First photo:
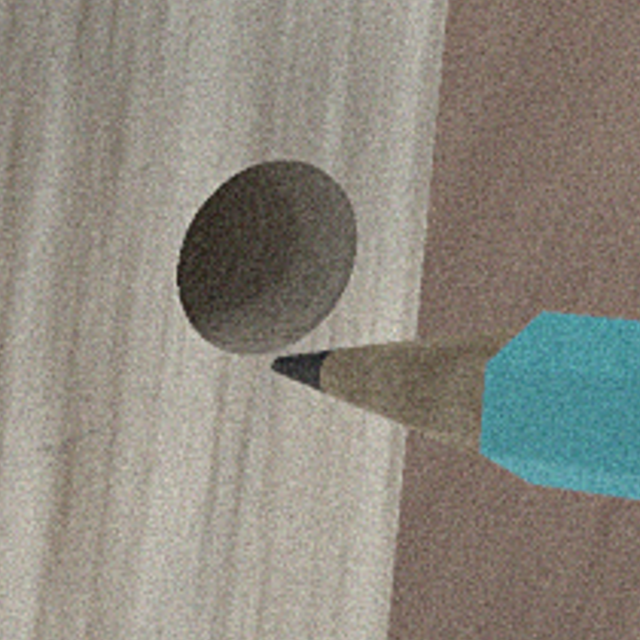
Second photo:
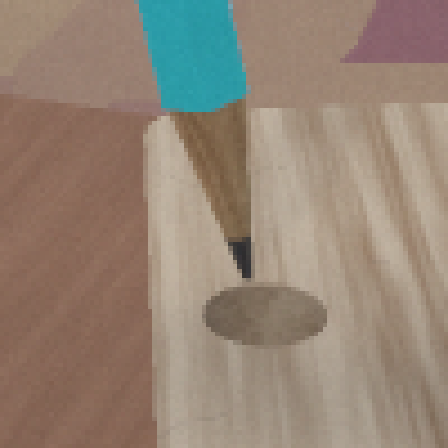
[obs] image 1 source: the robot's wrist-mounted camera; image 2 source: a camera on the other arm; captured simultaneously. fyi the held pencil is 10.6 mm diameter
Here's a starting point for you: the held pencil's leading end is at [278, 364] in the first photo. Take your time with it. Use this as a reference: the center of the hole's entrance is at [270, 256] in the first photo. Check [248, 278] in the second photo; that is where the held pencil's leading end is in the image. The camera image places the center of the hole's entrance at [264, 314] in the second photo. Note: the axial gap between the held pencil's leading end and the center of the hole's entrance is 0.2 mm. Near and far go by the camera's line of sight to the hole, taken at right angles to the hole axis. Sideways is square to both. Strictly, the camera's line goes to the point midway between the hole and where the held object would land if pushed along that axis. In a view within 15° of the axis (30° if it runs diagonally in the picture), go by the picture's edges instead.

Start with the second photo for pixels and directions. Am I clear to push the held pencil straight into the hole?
Not yet. Tilt the held pencil's tail end 9.0° to the right, pivoting on its leading end. Move the held pencil 1.6 mm to the right and 7.4 mm nearer to the camera. Then guide it straight in.
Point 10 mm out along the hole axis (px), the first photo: [350, 271]
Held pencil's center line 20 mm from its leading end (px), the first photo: [486, 390]
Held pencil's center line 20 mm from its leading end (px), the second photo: [212, 125]
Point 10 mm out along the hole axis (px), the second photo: [261, 234]
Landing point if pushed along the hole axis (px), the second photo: [248, 280]
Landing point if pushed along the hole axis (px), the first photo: [276, 364]
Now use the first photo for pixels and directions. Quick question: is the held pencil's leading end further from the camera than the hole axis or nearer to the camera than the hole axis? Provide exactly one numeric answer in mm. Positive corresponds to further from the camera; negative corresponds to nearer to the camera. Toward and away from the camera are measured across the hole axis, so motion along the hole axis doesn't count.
3.3
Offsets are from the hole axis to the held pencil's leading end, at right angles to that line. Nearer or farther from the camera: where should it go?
nearer
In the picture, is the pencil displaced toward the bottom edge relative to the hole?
Yes
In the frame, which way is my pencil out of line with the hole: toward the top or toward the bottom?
bottom
